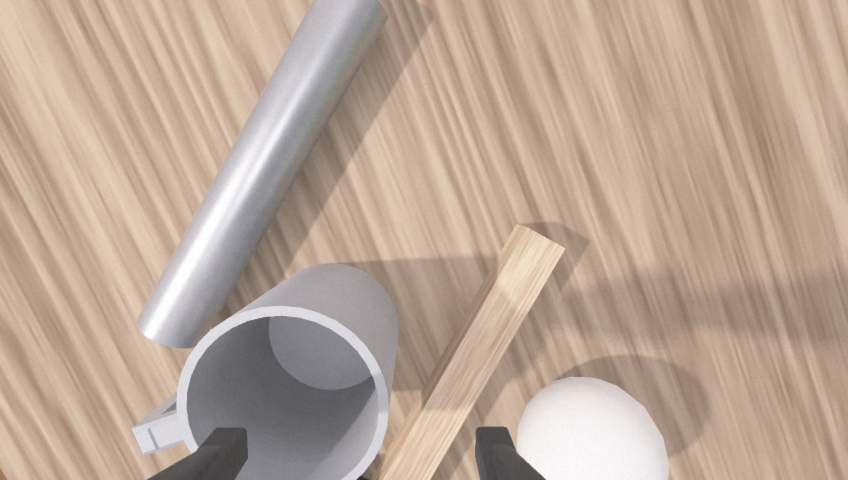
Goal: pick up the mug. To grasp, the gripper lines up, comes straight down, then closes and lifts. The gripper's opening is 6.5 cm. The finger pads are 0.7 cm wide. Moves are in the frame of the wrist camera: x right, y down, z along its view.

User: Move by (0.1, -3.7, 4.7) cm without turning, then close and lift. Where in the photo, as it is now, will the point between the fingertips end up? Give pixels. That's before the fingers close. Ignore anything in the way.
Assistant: (382, 292)

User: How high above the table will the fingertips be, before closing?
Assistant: 6.1 cm

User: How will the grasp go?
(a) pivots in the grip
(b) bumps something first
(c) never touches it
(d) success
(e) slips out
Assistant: b

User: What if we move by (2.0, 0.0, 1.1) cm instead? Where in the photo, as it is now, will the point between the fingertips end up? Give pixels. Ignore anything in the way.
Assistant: (430, 425)

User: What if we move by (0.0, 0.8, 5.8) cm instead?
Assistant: (382, 394)

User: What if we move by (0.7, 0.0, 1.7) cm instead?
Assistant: (391, 418)

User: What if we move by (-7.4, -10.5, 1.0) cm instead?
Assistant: (127, 90)

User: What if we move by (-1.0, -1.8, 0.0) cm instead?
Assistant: (327, 380)

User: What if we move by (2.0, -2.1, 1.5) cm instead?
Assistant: (429, 355)

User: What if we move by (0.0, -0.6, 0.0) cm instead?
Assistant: (362, 423)
